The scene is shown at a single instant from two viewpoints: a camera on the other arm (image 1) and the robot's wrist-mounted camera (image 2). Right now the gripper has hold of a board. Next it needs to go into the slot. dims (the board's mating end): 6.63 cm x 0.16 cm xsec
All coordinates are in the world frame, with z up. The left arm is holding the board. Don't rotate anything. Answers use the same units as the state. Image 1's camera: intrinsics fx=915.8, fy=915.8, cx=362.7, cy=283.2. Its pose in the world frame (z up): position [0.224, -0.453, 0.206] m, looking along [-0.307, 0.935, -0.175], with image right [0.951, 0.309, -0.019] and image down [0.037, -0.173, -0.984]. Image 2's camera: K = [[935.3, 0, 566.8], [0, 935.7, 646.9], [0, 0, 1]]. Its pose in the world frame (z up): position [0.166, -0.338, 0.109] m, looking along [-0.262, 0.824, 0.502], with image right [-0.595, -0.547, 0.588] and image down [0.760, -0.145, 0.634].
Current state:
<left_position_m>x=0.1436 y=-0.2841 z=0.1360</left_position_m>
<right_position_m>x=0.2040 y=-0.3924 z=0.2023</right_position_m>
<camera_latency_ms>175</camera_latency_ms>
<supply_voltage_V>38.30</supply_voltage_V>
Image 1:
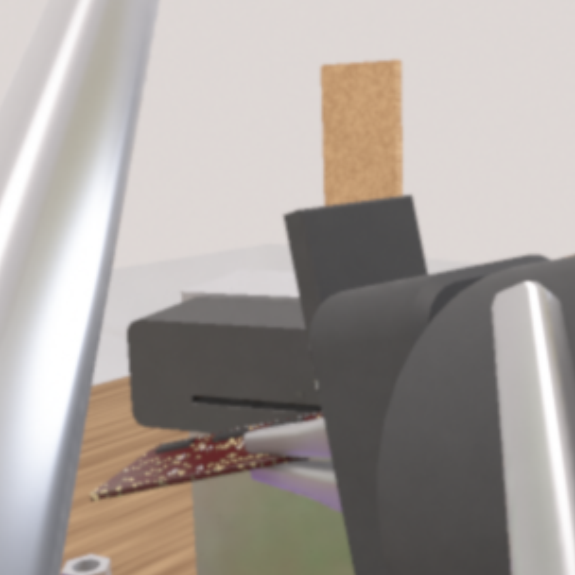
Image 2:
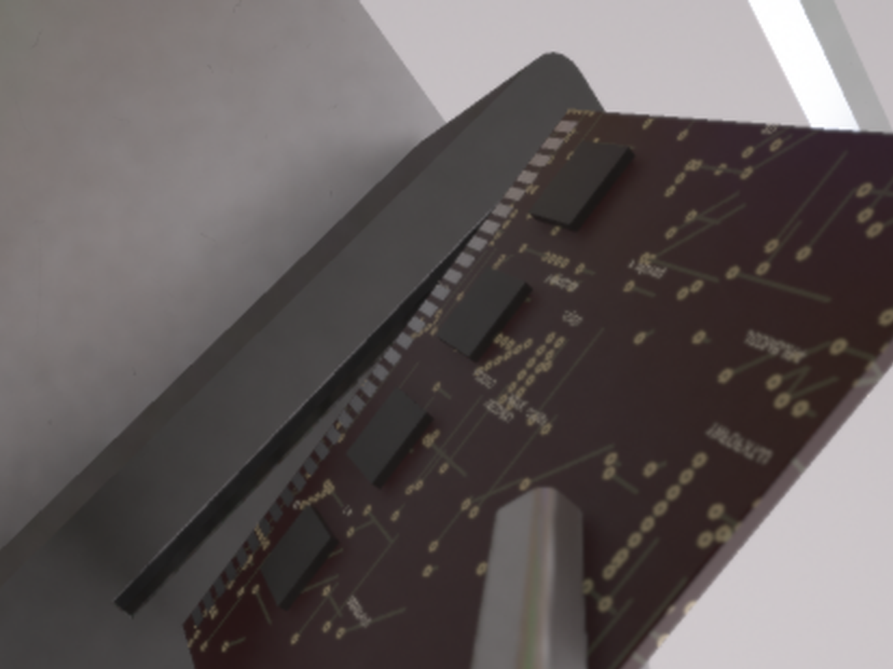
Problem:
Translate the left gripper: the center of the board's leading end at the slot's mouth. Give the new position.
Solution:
x=0.1437 y=-0.2718 z=0.1359

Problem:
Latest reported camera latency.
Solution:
175 ms
